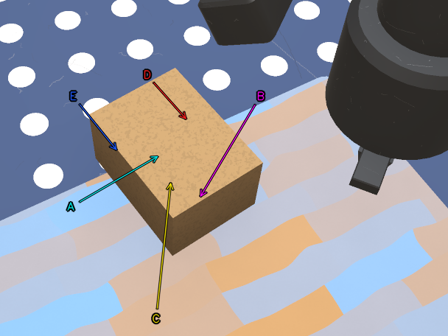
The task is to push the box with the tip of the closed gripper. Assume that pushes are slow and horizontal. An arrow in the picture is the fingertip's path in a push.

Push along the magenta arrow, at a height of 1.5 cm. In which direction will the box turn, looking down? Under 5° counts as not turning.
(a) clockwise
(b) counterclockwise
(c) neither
a
